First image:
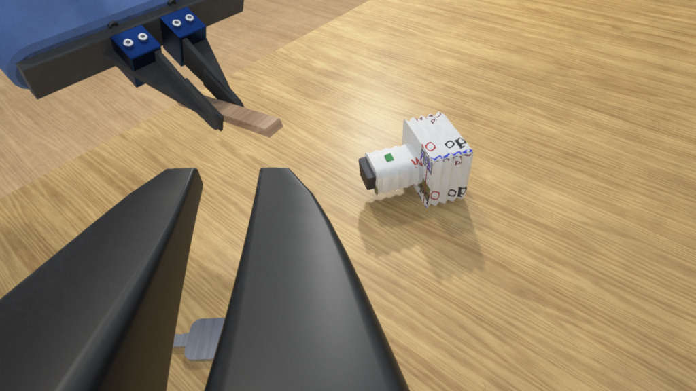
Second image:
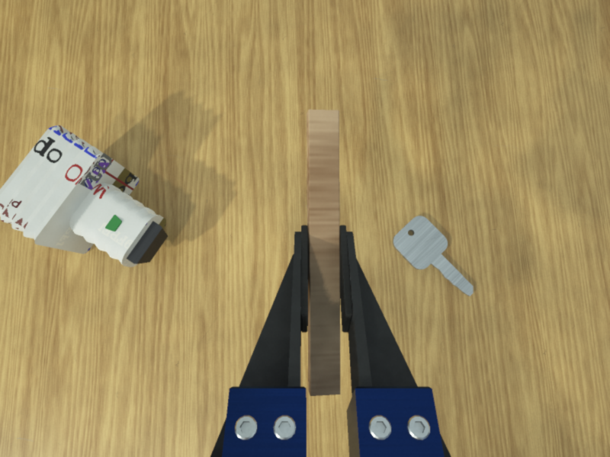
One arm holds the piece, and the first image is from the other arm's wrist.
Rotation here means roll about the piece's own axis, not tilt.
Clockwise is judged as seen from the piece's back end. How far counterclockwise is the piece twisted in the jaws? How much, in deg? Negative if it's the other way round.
-6.8

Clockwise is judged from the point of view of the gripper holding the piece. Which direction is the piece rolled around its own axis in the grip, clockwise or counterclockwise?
Clockwise
